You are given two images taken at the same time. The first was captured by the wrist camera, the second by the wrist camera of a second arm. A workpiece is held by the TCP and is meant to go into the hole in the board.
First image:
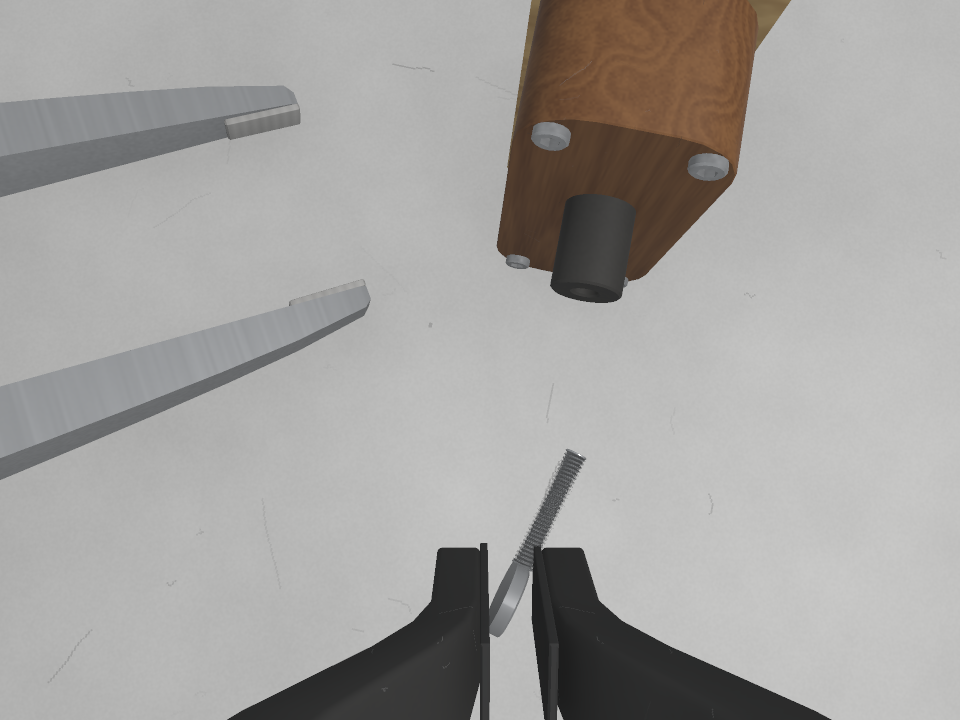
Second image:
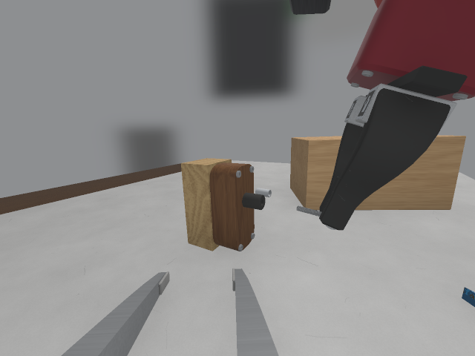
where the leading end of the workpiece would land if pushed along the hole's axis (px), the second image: (264, 202)
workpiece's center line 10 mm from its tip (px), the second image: (309, 211)
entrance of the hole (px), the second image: (262, 202)
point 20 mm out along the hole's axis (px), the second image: (286, 206)
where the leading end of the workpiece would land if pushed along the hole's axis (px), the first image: (603, 298)
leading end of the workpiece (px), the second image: (297, 208)
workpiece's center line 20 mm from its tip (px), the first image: (524, 560)
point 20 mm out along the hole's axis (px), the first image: (565, 404)
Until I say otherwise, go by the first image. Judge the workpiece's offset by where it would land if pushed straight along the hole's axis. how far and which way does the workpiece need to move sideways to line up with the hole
3 mm left
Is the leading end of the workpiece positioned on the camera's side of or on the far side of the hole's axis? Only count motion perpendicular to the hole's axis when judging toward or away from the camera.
far side
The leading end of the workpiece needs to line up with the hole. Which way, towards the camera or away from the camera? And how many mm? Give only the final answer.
2 mm towards
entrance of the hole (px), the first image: (585, 292)
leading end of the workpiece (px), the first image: (576, 453)
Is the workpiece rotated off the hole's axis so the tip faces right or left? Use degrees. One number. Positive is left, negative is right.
-16
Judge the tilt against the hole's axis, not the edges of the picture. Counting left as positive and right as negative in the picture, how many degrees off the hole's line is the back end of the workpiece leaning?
16°
